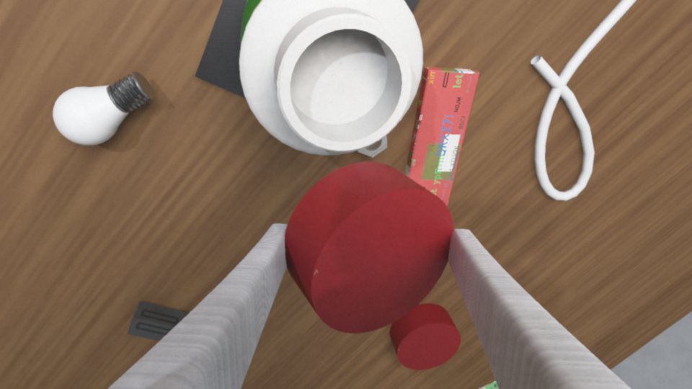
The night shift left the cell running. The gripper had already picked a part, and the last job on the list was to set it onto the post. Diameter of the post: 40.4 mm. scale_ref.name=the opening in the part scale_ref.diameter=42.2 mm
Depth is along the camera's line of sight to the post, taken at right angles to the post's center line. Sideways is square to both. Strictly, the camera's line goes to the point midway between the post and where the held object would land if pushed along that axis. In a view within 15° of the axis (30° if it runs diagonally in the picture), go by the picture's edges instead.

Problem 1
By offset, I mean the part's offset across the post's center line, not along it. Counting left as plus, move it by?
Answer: -16.6 mm
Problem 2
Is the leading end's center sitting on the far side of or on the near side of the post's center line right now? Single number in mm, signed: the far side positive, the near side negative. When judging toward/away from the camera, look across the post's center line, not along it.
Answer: 37.0
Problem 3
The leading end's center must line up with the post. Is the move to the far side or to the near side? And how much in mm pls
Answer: near side, 37.0 mm
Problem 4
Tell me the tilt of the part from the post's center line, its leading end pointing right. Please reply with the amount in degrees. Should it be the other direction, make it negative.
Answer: -17
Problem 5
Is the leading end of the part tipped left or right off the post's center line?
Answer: left
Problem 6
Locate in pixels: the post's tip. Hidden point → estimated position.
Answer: [347, 89]
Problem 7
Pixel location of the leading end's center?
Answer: [353, 231]
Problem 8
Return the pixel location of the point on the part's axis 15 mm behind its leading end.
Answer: [379, 257]
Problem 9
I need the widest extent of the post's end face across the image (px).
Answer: 136 px
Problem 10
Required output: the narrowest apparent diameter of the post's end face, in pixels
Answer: 128 px
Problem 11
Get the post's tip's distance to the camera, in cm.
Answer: 13.1 cm
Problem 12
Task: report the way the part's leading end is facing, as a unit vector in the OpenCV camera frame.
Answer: [-0.47, -0.43, 0.77]
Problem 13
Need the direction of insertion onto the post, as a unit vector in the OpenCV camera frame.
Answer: [-0.18, -0.49, 0.85]
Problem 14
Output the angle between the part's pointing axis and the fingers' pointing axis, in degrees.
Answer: 34 deg
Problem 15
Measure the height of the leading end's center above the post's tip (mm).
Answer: 13.7 mm
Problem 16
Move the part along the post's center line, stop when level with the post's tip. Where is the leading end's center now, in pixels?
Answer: [344, 208]
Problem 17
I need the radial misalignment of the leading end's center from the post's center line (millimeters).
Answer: 40.6 mm
